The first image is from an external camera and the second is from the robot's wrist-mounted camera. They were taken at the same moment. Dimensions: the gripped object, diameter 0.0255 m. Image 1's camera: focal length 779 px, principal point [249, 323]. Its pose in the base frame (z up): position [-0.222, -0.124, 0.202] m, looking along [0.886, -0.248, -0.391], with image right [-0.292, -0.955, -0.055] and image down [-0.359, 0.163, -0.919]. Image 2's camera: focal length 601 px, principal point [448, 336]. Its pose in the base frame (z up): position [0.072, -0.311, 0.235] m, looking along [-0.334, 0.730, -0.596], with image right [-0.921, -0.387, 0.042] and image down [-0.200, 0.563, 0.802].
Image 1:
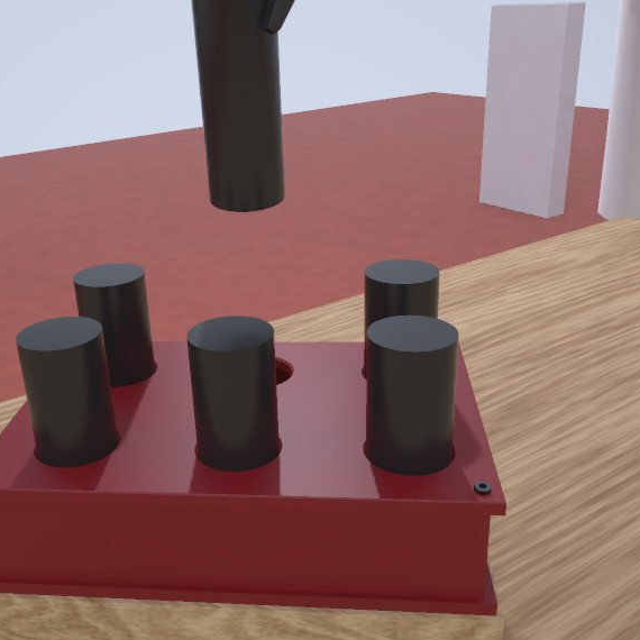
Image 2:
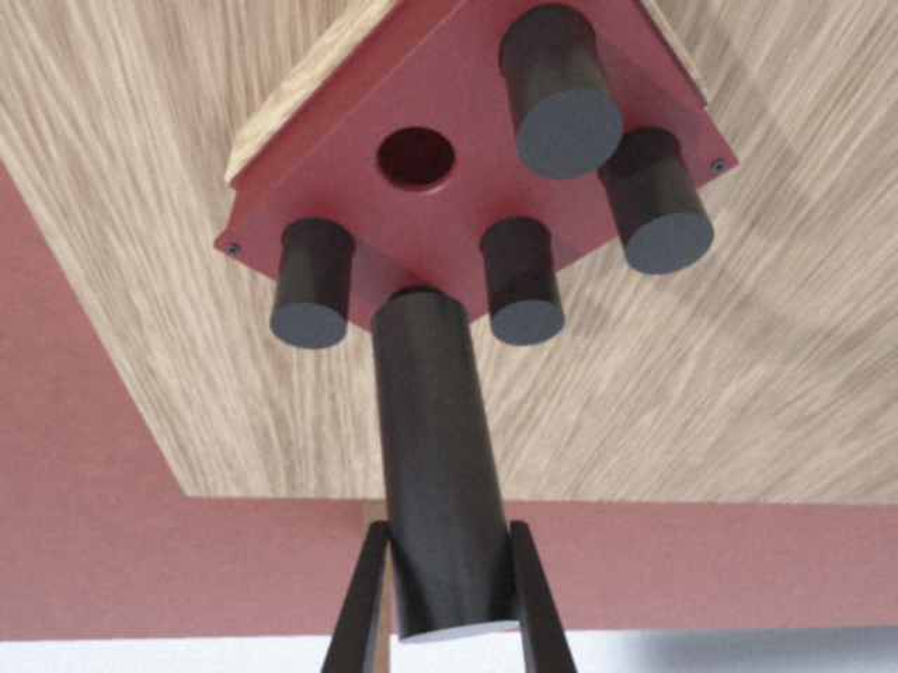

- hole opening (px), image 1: [257, 371]
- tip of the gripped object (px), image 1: [247, 197]
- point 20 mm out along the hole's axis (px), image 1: [254, 321]
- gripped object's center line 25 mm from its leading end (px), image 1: [242, 124]
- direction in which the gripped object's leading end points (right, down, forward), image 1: [0.06, 0.86, 0.51]
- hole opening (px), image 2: [416, 162]
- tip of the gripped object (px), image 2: [419, 321]
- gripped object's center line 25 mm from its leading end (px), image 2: [431, 408]
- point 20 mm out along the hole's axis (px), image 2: [417, 203]
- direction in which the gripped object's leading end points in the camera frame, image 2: [-0.14, -0.85, 0.51]
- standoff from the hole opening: 65.9 mm
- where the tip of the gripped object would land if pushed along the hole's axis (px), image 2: [416, 162]
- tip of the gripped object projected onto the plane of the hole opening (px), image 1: [257, 371]
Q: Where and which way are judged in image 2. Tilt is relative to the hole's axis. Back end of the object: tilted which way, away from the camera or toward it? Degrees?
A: Away from the camera, 5°
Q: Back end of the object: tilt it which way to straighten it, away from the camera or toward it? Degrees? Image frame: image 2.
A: Toward the camera, 5°
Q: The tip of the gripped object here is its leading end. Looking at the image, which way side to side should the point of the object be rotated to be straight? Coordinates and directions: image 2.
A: Right
